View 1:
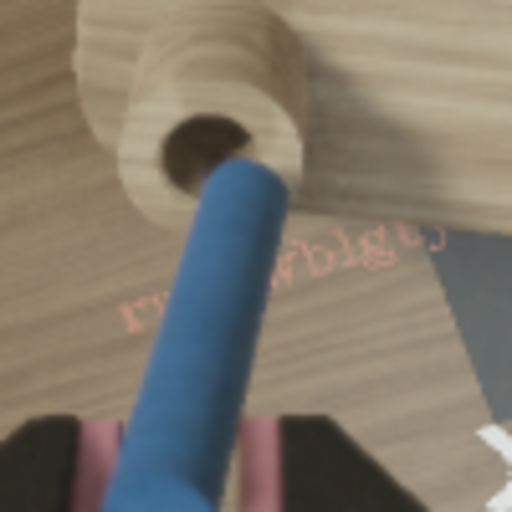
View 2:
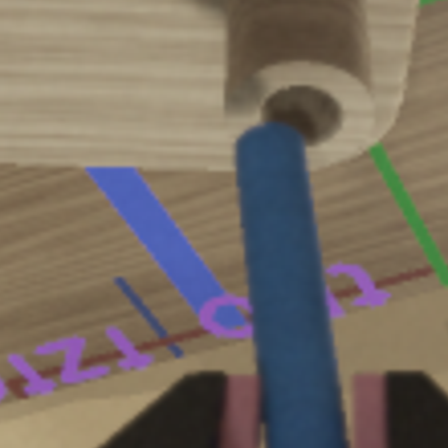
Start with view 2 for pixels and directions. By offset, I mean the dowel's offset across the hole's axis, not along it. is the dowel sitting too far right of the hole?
no
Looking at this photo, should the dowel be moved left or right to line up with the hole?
It should be moved right.
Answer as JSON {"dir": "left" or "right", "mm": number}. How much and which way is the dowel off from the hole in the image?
{"dir": "left", "mm": 2.7}
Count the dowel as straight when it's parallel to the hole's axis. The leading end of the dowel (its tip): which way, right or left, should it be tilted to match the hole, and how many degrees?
Right, 5°
